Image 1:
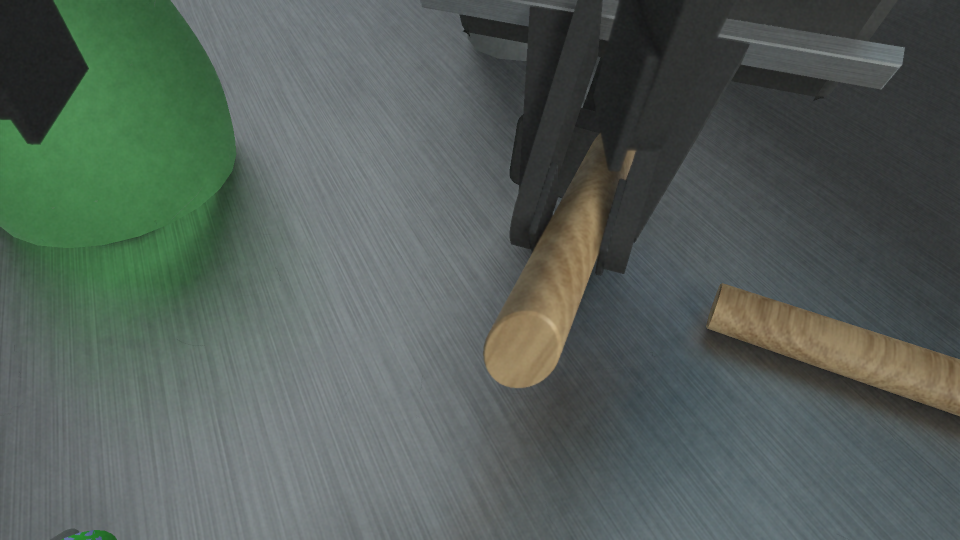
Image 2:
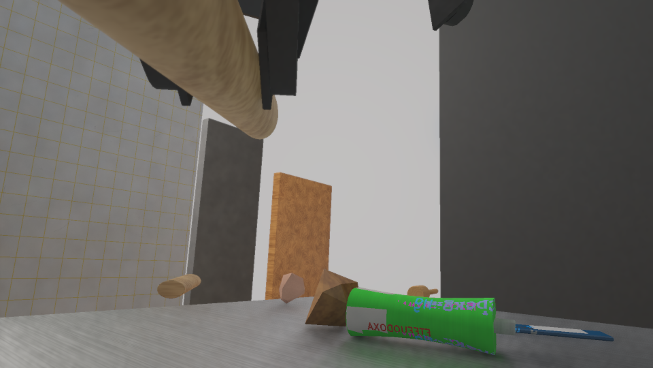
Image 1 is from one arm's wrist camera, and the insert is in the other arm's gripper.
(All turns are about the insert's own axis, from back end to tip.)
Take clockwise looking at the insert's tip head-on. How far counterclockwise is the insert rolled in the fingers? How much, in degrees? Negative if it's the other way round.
-16.7
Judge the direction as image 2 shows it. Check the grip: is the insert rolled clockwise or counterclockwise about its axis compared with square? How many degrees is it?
Counterclockwise, 16.7 degrees
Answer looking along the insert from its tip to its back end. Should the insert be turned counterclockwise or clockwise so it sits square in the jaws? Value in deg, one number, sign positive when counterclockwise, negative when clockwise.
+16.7
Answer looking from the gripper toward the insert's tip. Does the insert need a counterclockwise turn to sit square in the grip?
No
